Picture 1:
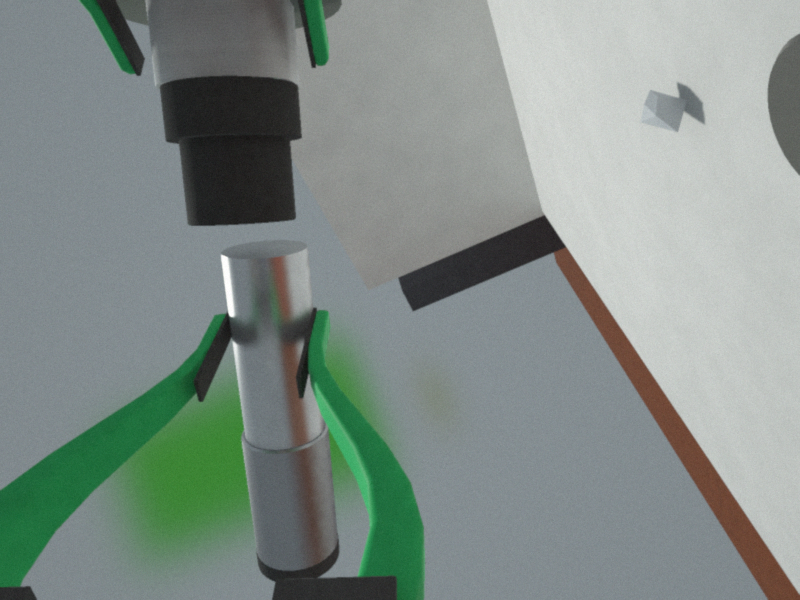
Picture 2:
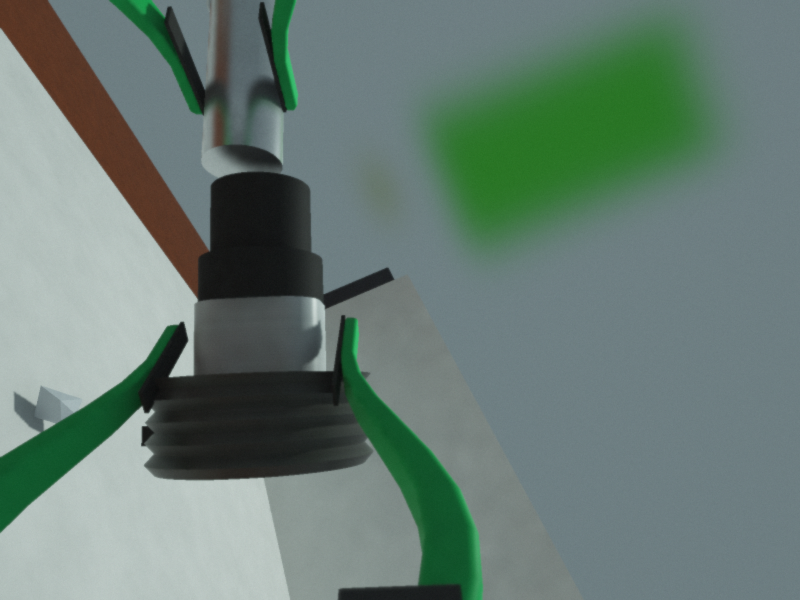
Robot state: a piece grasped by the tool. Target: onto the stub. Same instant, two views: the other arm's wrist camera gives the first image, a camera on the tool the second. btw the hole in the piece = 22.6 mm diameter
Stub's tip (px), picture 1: [264, 249]
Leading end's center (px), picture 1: [243, 222]
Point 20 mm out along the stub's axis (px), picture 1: [256, 171]
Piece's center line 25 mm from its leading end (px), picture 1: [234, 122]
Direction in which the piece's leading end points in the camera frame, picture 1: [0.05, 0.98, 0.18]
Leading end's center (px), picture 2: [261, 189]
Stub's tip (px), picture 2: [242, 165]
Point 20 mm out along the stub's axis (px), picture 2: [240, 230]
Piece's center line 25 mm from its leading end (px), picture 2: [261, 276]
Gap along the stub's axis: 7 mm
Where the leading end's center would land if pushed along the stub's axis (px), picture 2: [261, 166]
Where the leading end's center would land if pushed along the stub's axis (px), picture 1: [246, 248]
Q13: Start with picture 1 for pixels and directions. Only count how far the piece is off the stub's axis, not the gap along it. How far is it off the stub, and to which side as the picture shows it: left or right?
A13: 5 mm to the left
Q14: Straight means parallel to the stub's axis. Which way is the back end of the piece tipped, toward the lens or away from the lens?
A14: Away from the lens
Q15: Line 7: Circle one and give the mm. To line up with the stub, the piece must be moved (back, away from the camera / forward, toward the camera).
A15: Forward, toward the camera, 3 mm
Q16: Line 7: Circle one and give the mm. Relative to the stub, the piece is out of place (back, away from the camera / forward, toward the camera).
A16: Back, away from the camera, 3 mm
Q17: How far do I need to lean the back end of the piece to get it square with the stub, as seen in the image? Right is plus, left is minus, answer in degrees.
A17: -2°
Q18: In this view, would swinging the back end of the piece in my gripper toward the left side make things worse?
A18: No
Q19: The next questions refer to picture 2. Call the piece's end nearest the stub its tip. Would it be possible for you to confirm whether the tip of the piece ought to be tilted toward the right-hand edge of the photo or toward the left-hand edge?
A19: It ought to be tilted toward the right-hand edge.
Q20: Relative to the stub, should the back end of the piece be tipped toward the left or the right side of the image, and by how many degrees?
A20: Toward the left side, 2 degrees
